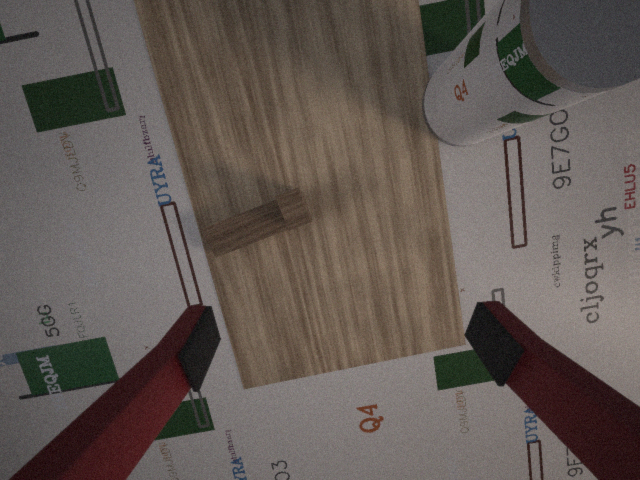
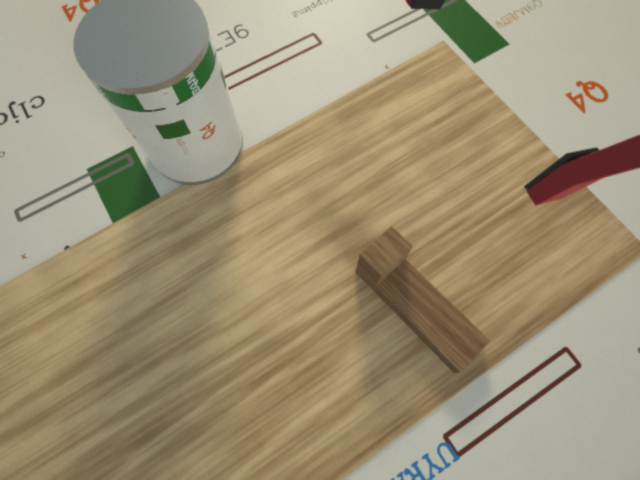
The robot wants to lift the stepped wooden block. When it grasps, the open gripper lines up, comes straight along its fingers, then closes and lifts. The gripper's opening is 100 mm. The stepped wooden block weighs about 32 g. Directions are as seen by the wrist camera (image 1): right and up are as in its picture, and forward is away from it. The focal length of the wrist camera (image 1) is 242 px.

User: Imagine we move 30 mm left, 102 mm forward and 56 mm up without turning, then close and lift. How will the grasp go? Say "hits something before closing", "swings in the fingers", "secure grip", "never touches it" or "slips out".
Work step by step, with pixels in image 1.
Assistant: Open fingertips: (233, 211) and (355, 209)
Their height above the table: 29 mm
Way in: clear.
The fingers overlap it by 17 mm from their tips.
Width at the pads: 25 mm
Once gripped, the pads press on it head-on.
Weight: about 32 g
Center of mass: (267, 220)
The pads can hold that.
Answer: secure grip

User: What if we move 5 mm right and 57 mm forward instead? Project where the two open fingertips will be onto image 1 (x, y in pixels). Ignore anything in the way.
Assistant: (263, 291) and (422, 289)

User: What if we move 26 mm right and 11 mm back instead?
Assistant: (277, 333) and (560, 328)

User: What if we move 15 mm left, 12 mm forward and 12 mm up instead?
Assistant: (193, 285) and (419, 282)

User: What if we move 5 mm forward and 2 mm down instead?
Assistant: (222, 322) and (462, 318)

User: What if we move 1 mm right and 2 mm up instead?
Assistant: (218, 318) and (471, 314)

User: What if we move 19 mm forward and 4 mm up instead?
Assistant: (234, 300) and (444, 297)

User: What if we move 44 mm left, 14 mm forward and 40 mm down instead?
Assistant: (132, 400) and (354, 396)
